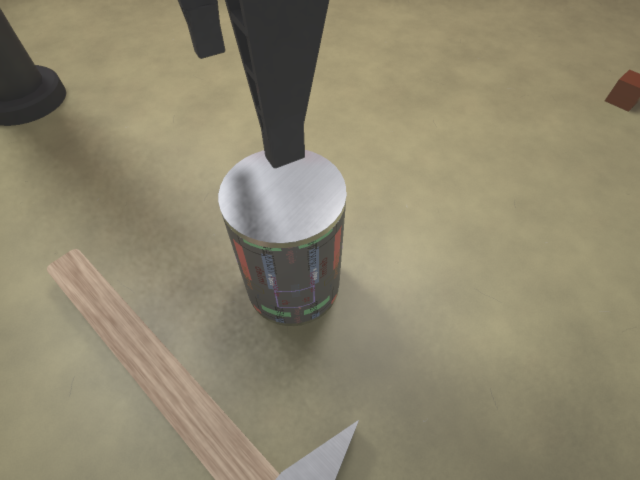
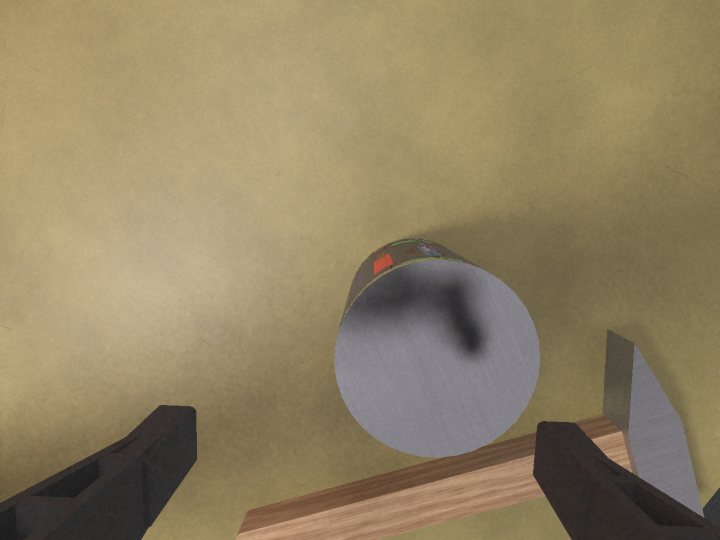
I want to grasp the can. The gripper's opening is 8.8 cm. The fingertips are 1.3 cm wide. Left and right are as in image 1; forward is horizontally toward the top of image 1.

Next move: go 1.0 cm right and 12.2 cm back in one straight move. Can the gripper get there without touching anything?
Yes
